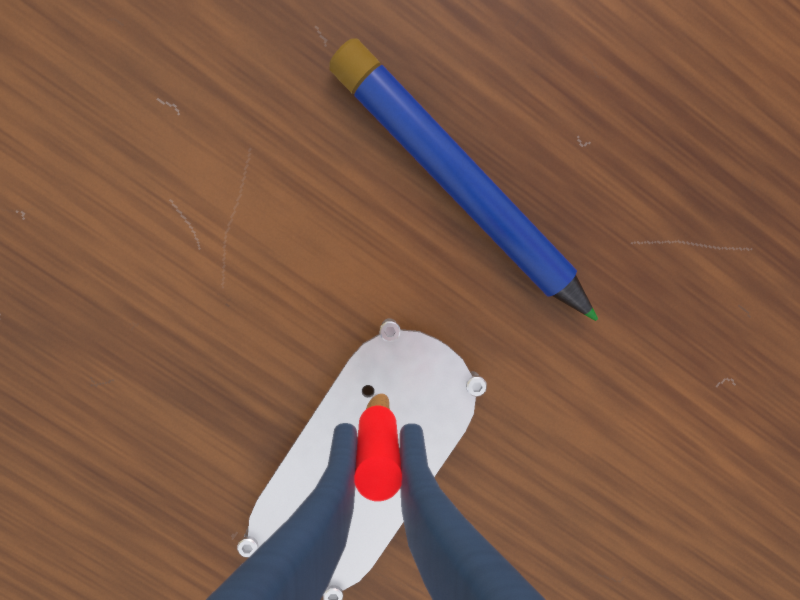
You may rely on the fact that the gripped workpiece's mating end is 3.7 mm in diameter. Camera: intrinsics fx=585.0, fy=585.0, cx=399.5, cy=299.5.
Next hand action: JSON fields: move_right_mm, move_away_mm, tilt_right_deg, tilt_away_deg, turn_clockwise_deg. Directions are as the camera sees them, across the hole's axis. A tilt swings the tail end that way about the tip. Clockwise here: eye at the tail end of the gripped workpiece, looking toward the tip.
{"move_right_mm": -2.8, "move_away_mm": 0.7, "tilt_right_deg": 0, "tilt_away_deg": 0, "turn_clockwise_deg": 0}
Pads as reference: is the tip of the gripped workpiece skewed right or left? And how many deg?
1° left
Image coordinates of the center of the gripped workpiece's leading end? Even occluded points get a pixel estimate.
(377, 399)
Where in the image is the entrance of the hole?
(368, 391)
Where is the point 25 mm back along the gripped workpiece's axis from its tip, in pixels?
(377, 429)
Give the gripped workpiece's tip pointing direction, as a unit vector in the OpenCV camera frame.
[-0.04, -0.14, 0.99]
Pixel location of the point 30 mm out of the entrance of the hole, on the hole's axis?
(366, 424)
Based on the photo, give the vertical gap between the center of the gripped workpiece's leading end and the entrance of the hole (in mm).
10.0
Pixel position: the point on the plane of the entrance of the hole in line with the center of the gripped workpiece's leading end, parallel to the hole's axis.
(377, 389)
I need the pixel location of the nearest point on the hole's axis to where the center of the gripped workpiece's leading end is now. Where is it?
(367, 401)
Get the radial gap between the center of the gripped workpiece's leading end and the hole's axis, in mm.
2.9
